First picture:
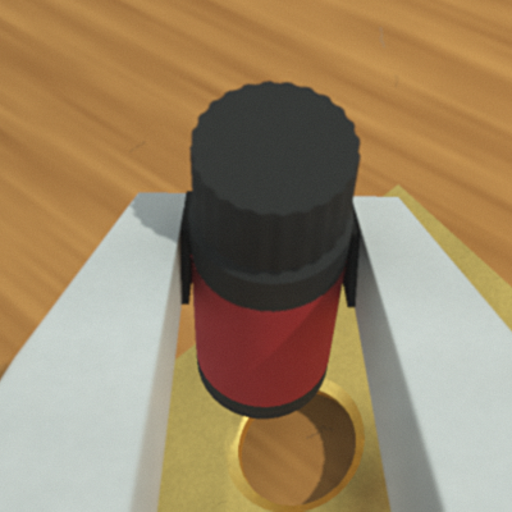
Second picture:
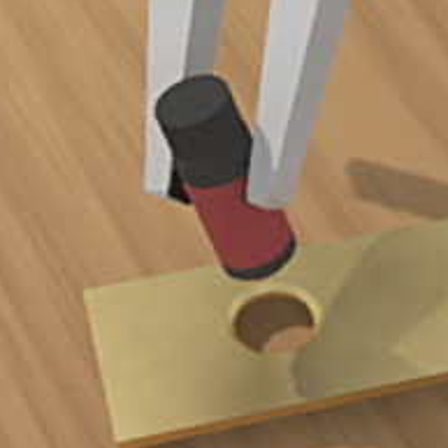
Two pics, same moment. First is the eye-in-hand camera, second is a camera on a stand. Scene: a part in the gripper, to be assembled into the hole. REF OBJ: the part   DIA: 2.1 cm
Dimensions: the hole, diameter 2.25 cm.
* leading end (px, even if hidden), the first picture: (262, 363)
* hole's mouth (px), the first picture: (293, 440)
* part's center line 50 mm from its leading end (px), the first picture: (273, 180)
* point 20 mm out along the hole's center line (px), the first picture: (262, 398)
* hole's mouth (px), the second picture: (274, 318)
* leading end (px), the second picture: (261, 257)
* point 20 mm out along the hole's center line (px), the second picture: (273, 271)
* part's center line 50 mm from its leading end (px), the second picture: (200, 120)
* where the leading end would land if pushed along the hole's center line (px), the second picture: (262, 322)
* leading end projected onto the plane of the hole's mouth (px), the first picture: (305, 426)
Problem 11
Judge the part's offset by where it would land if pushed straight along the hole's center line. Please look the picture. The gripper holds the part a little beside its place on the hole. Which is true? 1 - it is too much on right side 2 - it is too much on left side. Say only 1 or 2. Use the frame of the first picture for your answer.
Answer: 1
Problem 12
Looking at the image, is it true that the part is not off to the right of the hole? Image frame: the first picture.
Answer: No
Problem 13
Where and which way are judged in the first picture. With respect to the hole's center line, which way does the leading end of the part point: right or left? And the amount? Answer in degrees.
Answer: left, 18 deg
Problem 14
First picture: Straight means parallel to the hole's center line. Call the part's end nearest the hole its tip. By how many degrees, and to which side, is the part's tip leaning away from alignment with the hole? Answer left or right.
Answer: 18 degrees, left
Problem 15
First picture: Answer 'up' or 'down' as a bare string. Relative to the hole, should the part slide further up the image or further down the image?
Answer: down
